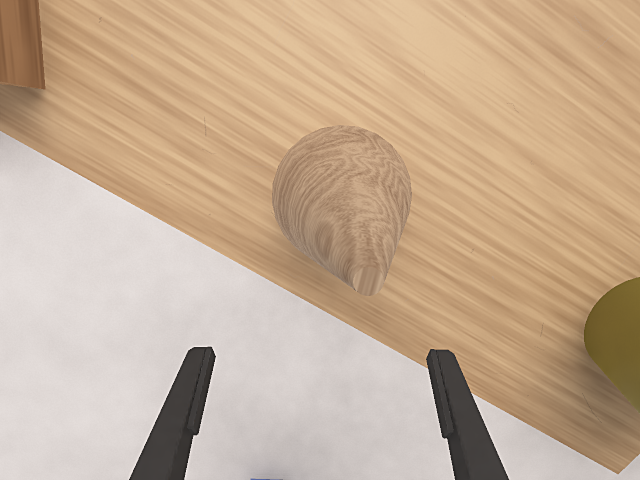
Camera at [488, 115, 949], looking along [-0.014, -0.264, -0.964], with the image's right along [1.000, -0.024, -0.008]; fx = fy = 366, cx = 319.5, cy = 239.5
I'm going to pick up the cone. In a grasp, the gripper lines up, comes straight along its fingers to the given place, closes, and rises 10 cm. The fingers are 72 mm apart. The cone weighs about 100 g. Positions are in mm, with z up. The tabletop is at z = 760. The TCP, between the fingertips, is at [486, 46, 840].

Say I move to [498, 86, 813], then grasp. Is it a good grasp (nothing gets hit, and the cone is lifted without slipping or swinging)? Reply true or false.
true

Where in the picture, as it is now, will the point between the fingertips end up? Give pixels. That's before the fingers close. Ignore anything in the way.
[350, 219]

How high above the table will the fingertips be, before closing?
53 mm

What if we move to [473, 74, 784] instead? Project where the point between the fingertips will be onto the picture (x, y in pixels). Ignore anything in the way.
[292, 233]

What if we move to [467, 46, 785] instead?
[283, 288]

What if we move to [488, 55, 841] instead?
[326, 329]

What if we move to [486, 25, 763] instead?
[322, 308]

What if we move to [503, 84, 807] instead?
[361, 220]

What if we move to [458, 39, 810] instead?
[254, 329]

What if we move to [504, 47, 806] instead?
[362, 305]
